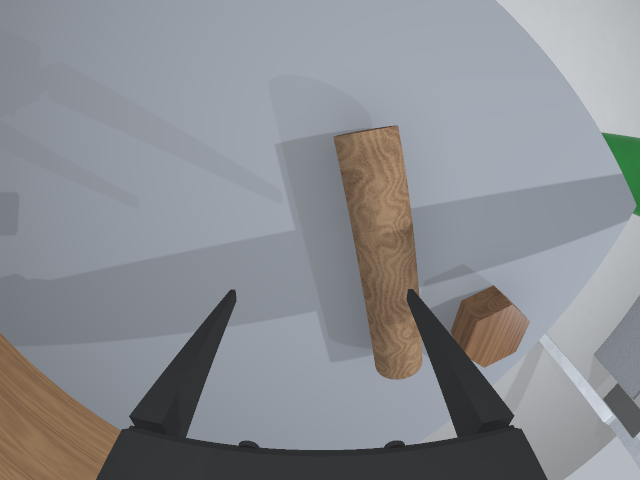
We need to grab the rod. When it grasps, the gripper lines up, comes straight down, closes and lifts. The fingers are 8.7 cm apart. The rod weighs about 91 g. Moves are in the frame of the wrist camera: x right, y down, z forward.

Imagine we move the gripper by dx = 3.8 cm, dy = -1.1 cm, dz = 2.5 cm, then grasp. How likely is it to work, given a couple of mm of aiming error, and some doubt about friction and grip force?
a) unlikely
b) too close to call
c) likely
b

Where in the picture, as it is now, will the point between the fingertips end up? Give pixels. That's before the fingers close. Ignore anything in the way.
[386, 268]

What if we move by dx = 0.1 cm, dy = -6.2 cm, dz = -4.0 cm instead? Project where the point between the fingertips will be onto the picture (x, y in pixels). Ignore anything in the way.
[325, 147]
